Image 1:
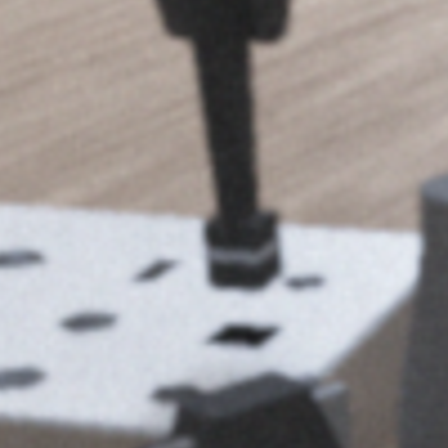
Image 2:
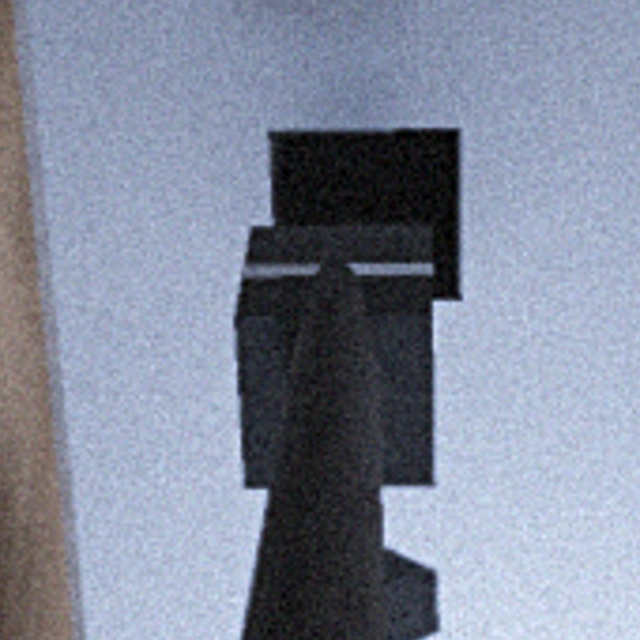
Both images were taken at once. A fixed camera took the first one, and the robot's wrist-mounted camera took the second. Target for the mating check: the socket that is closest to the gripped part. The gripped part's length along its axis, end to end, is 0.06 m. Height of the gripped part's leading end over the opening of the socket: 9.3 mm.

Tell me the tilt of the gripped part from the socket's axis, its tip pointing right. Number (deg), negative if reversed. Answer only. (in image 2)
0.0
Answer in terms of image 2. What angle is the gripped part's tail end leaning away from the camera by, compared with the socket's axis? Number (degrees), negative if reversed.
0.0
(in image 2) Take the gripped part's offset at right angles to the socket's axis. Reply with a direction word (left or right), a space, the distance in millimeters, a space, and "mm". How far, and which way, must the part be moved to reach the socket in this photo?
right 1.0 mm
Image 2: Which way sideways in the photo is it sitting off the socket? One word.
left
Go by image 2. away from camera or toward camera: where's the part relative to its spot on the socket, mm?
away from camera, 1.2 mm
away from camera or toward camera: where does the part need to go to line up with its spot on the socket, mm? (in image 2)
toward camera, 1.2 mm
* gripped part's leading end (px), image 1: (246, 282)
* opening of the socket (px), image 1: (243, 335)
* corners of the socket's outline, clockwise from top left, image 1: (199, 344), (227, 321), (286, 326), (260, 349)
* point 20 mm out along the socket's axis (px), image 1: (231, 223)
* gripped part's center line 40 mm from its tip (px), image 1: (222, 48)
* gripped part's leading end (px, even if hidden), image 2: (344, 302)
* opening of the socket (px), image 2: (366, 217)
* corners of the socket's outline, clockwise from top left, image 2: (267, 130), (460, 127), (462, 301), (276, 304)
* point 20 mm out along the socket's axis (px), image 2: (358, 373)
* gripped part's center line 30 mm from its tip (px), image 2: (321, 608)
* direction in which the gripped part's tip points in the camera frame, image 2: [-0.02, -0.39, 0.92]
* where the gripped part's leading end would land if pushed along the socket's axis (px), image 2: (349, 235)
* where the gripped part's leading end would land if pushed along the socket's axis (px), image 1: (252, 333)
